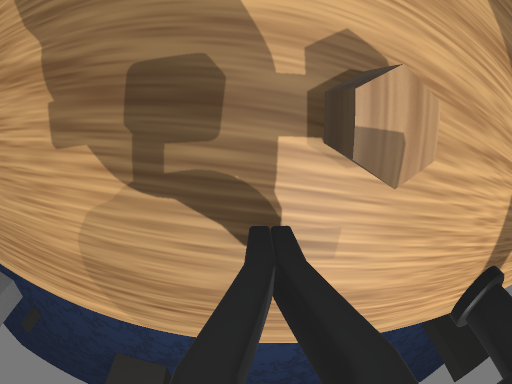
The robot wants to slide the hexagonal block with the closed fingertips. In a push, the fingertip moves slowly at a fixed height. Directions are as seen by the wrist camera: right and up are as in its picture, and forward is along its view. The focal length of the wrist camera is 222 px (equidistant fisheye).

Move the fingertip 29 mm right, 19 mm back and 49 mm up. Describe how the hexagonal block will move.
It slides, and turns clockwise by about 20° (seen from above).

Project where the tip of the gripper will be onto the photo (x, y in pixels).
(345, 130)

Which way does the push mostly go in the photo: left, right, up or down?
up

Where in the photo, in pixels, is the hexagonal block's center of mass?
(380, 123)
